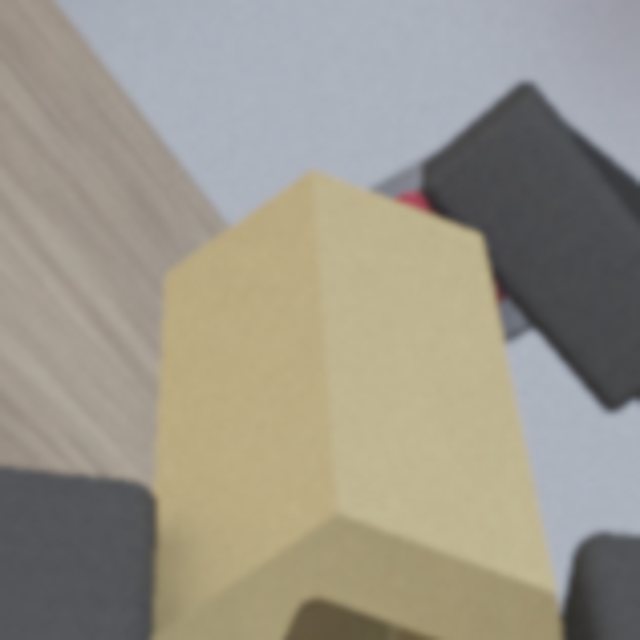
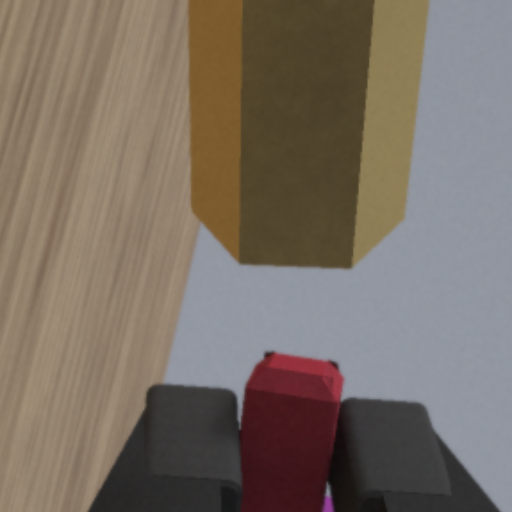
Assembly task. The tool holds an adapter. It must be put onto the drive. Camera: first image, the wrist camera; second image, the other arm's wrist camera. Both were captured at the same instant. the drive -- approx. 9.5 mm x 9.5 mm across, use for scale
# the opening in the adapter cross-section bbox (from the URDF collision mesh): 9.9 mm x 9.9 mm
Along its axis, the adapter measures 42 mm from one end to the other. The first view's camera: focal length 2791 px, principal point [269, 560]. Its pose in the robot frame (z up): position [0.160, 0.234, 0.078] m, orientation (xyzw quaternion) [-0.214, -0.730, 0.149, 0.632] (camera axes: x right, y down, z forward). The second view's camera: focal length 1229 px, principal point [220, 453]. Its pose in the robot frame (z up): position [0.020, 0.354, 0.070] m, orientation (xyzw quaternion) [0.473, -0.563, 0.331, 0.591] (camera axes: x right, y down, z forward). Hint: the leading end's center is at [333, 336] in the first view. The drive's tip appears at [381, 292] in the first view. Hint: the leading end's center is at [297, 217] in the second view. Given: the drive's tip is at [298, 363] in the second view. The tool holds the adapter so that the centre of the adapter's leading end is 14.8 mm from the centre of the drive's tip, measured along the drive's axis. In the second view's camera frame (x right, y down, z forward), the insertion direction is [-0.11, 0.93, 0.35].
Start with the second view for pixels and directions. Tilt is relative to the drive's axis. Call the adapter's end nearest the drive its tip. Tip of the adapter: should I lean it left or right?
Left.

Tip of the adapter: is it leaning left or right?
Right.

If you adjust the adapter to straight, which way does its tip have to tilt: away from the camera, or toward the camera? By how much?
Toward the camera, 22 degrees

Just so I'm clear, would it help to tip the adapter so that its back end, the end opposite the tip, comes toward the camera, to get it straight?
No

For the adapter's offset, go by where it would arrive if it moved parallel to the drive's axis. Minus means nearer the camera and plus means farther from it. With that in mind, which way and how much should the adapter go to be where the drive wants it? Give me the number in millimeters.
+0.8 mm

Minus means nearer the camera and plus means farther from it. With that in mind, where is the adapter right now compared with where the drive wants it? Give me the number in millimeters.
-0.8 mm
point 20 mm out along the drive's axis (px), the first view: [346, 308]
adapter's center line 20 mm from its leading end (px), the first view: [346, 494]
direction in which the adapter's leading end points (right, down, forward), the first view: [-0.01, -0.48, 0.88]
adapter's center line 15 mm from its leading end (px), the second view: [304, 71]
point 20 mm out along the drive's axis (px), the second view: [326, 166]
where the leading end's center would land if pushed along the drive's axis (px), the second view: [277, 363]
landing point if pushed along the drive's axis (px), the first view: [360, 321]

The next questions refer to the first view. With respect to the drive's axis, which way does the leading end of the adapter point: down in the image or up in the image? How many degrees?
20° up
